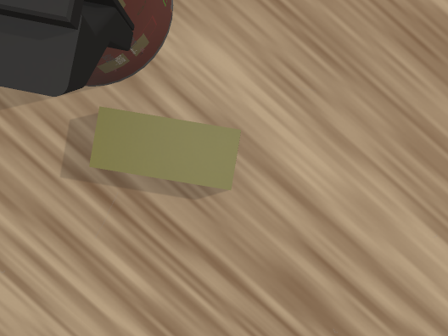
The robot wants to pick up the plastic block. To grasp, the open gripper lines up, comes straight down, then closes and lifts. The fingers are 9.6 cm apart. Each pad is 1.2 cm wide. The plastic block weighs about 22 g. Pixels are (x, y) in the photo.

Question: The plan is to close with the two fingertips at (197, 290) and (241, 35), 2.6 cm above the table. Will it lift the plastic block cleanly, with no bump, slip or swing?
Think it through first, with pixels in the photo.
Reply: Way in: clear.
Between the pads: nothing. They close 0.7 cm short of it.
Answer: No
